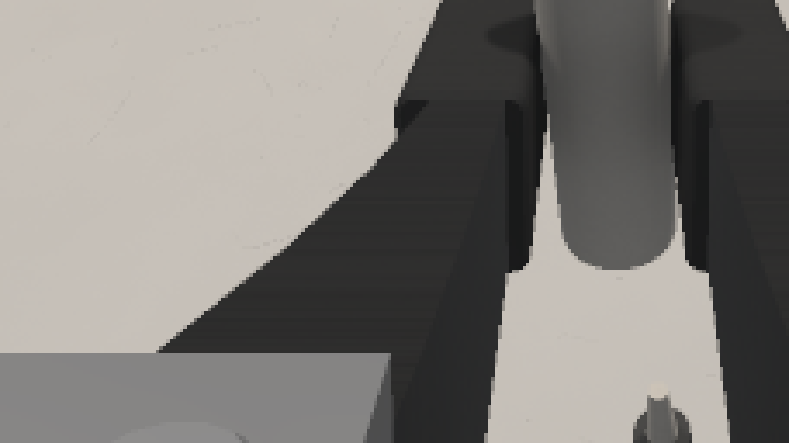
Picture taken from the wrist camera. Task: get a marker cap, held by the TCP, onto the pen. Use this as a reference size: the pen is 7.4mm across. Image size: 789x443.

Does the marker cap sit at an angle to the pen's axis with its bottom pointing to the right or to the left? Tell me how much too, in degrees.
1 deg left

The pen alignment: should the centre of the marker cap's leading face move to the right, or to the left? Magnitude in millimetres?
2.3 mm right

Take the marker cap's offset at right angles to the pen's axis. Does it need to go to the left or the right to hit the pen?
right

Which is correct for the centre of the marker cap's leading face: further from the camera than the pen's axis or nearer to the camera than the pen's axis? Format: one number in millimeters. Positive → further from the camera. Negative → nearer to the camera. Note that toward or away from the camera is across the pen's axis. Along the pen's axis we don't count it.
+0.7

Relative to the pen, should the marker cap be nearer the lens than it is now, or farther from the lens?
Nearer

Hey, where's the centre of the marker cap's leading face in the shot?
(619, 224)

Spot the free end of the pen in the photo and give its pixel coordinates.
(658, 390)

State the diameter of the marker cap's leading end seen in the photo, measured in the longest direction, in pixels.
116

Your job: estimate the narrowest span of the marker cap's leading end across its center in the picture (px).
91

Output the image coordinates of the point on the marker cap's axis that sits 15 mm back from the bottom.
(610, 117)

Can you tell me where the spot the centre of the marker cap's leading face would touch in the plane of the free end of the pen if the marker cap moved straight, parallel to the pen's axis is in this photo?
(637, 387)

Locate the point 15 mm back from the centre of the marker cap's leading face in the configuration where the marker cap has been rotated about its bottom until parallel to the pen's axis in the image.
(606, 117)
